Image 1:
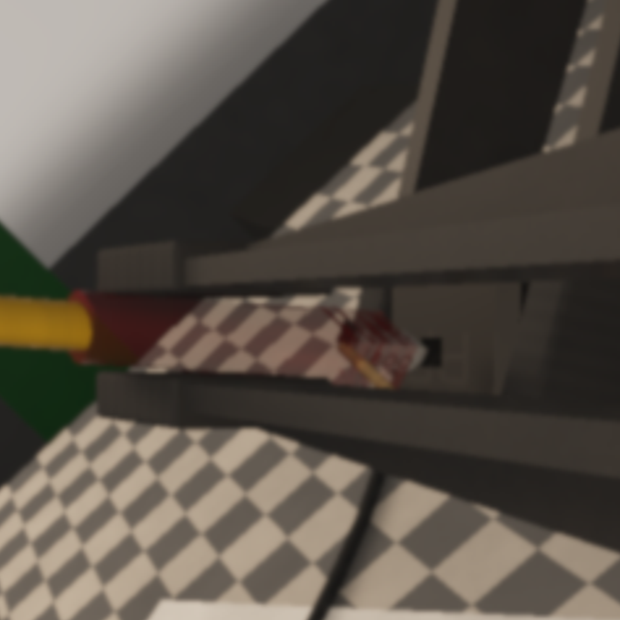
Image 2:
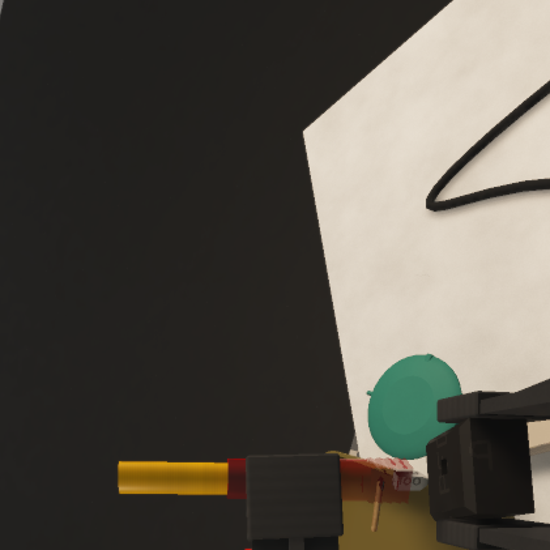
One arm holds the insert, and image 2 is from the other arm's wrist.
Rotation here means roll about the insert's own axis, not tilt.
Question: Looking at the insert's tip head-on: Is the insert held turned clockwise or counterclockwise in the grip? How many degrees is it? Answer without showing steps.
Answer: 31° counterclockwise

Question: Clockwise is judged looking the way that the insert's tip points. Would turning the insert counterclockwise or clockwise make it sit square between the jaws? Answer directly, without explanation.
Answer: Counterclockwise

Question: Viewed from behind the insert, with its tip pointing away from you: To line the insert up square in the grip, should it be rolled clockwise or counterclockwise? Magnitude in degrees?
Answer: 31° counterclockwise

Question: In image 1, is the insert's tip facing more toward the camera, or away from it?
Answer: Away

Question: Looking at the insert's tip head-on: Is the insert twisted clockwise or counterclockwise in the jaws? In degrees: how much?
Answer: 31° counterclockwise
